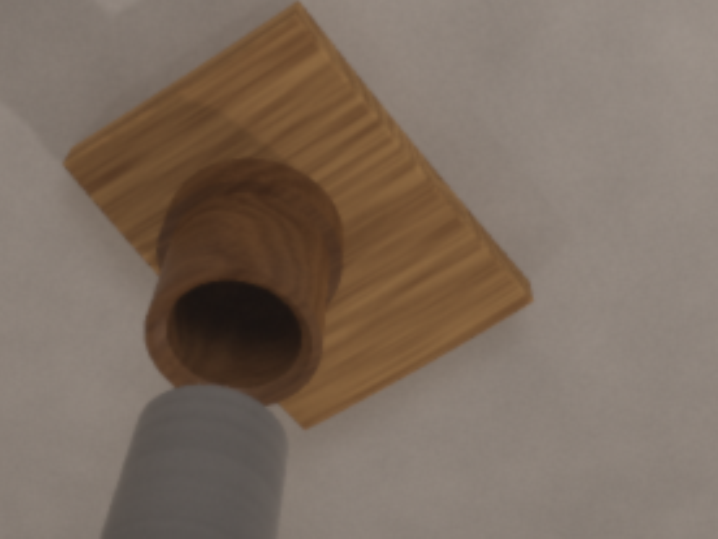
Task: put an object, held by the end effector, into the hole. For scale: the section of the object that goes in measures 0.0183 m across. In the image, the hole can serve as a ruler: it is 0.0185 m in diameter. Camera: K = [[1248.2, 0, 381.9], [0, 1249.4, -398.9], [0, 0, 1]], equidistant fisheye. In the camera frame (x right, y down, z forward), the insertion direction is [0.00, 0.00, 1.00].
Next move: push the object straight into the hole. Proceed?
Yes. It's lined up and straight, so push it straight in.
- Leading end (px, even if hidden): (213, 433)
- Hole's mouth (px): (232, 341)
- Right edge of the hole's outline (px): (300, 354)
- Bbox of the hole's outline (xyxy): [164, 285, 301, 393]
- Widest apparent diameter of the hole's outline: 138 px
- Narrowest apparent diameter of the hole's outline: 106 px
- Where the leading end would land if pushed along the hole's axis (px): (232, 341)
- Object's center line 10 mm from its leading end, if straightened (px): (203, 484)
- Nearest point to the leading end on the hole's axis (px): (214, 433)
